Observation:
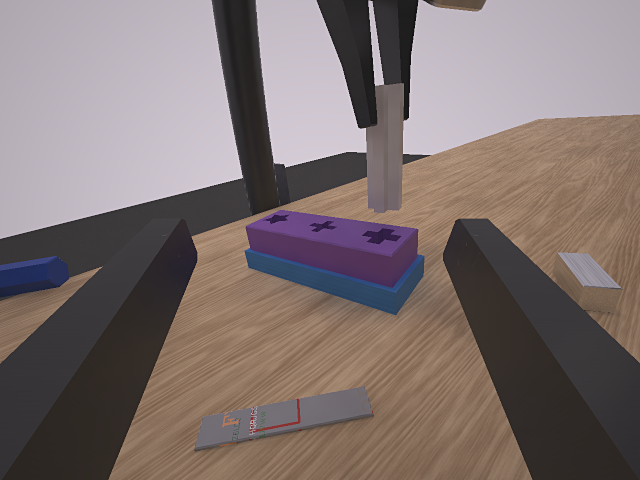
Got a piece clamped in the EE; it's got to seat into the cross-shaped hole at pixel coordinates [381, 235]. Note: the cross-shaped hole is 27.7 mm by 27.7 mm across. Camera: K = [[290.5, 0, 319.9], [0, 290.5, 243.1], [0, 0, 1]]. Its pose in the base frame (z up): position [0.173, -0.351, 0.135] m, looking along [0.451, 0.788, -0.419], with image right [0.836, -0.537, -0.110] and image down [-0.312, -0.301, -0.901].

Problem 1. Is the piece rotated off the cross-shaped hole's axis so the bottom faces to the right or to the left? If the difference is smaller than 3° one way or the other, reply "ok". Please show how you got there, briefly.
Bottom at x=384, y=208
50 mm back along its center line: x=384, y=143
If it were straight, that would be at x=383, y=144
The difference has a component of 0.9 px to the right
At about 1.37 px/mm, that's 0.9 / 1.37 = 0.7 mm
Its upper end leans asin(0.7 / 50) = 1° that way, so its bottom points to the left
=> ok

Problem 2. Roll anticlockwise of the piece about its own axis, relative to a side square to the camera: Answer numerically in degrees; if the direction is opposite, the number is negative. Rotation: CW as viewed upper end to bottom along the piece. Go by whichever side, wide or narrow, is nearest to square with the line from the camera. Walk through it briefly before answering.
Across its bottom, its midline runs from x=370, y=206 to x=400, y=209
Square to the camera, that would run from x=368, y=208 to x=400, y=207
So it's rolled about 20° clockwise
=> -20

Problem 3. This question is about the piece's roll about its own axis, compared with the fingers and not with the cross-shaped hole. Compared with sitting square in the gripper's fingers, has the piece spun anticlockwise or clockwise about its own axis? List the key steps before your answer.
Across its bottom, its midline runs from x=370, y=206 to x=400, y=209
Square in the fingers, that would run from x=373, y=205 to x=396, y=211
So it's rolled about 24° anticlockwise
=> Anticlockwise

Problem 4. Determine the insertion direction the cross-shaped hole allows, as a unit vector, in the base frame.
[0.00, 0.00, -1.00]

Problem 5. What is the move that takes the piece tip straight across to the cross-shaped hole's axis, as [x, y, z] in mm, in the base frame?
[-22.2, -19.2, 0.0]

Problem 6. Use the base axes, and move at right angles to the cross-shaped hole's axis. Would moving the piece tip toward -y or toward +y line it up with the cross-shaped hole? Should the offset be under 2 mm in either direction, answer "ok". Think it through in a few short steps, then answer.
Move to the right ≈ -3.0 mm, along [0.73, -0.69, 0.00]
Move further from the camera ≈ -29.2 mm, along [0.69, 0.73, 0.00]
y: -3.0 × -0.69 + -29.2 × 0.73 = -19.2 mm
=> -y

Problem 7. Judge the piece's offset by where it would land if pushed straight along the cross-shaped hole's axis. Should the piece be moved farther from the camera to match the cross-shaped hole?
No

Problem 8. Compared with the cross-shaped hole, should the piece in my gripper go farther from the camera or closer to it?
It should go closer to the camera.

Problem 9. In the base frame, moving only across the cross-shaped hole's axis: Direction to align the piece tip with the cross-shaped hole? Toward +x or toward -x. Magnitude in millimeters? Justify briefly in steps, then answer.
Move to the right ≈ -3.0 mm, along [0.73, -0.69, 0.00]
Move further from the camera ≈ -29.2 mm, along [0.69, 0.73, 0.00]
x: -3.0 × 0.73 + -29.2 × 0.69 = -22.3 mm
=> -x, 22.3 mm

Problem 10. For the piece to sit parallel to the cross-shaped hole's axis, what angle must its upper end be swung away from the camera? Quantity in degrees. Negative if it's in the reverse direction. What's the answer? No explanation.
-1

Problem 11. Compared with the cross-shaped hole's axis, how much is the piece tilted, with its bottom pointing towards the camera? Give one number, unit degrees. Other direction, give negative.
1
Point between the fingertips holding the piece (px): x=384, y=124
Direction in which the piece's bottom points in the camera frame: [0.09, 0.91, 0.40]
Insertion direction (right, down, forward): [0.11, 0.90, 0.42]
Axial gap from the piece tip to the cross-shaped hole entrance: 11.7 mm
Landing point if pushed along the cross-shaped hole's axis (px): x=384, y=221
